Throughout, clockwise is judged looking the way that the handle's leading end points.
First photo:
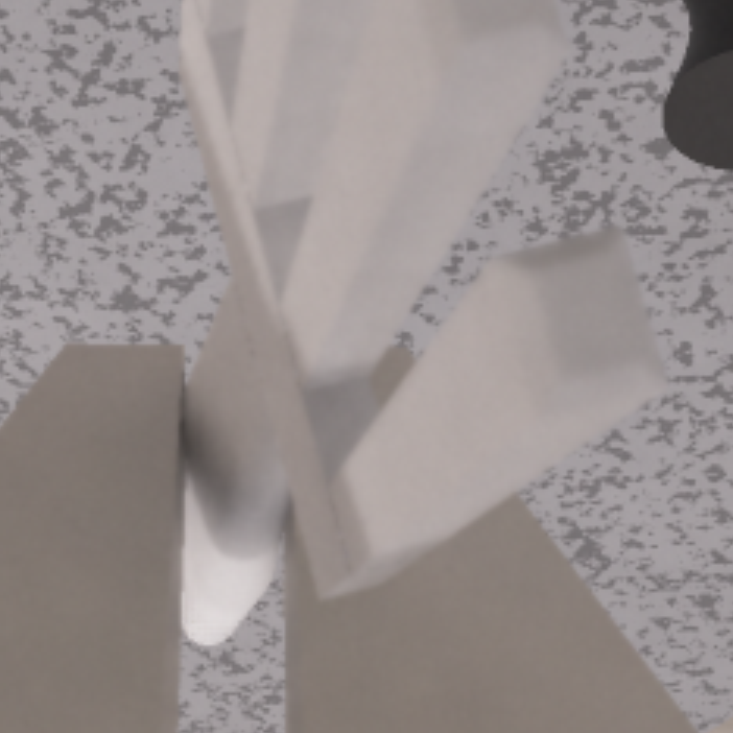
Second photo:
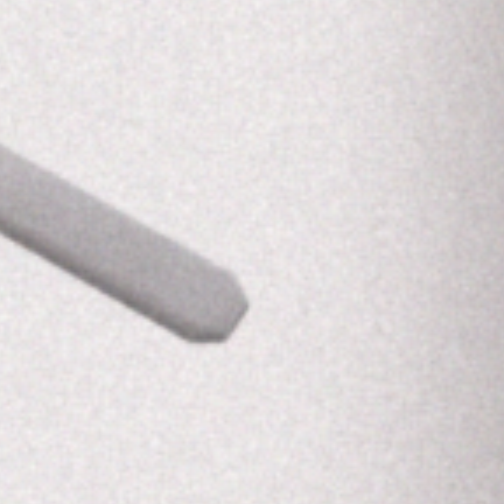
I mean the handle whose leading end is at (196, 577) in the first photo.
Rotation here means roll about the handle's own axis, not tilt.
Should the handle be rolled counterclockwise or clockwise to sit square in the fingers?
clockwise
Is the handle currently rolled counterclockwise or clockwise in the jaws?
counterclockwise
